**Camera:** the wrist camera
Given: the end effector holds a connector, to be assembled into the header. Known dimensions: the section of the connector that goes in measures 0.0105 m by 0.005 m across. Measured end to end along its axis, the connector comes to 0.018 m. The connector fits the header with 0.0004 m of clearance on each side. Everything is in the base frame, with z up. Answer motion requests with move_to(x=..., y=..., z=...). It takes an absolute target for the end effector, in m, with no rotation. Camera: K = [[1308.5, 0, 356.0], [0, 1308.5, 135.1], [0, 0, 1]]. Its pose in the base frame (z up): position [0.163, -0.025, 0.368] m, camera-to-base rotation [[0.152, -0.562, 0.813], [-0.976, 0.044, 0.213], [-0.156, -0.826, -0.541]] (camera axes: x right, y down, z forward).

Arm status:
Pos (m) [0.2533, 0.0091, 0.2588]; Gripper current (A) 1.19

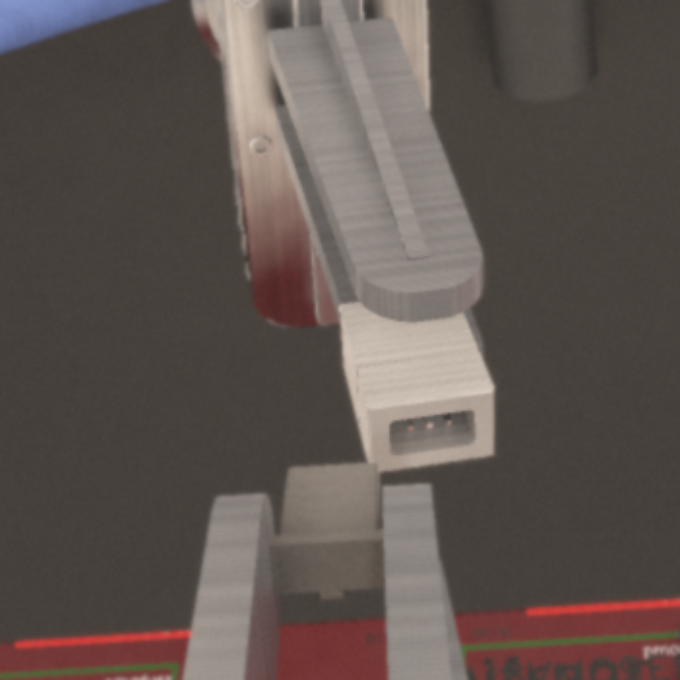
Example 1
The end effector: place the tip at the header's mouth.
move_to(x=0.2692, y=0.0003, z=0.2504)

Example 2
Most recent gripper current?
1.19 A
